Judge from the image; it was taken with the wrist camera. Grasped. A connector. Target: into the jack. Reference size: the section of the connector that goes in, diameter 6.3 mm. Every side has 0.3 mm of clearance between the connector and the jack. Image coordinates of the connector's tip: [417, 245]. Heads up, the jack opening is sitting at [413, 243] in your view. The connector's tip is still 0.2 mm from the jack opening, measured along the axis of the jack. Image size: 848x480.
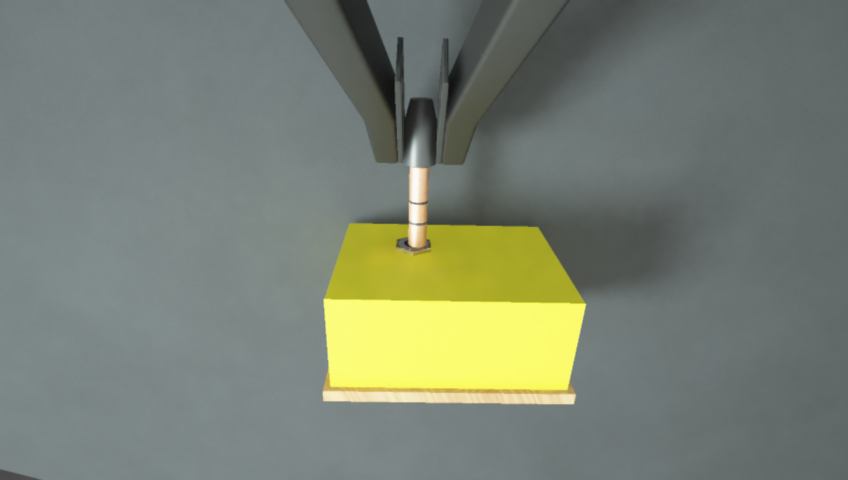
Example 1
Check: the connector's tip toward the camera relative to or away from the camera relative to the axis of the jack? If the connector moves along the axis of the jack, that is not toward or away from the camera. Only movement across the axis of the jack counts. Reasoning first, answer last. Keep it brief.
Tip at [417, 245], jack at [413, 243]
Gap along the axis ≈ 0.2 mm
Pushed straight in, it lands at [417, 246]
Its miss has a component of 2.8 px toward the camera
Scale that way ≈ 1.2 px/mm
Offset = 2.8 / 1.2 = 2.3 mm
=> Toward
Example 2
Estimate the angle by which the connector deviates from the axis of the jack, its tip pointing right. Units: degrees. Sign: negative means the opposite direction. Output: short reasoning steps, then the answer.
Tip at [417, 245]
50 mm back along its center line: [421, 99]
If it were straight, that would be at [421, 99]
The difference has a component of 0.2 px right
At about 3.24 px/mm, that's 0.2 / 3.24 = 0.1 mm
Its tail end leans asin(0.1 / 50) = 0° that way
=> 0
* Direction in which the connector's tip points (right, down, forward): [-0.02, 0.90, 0.43]
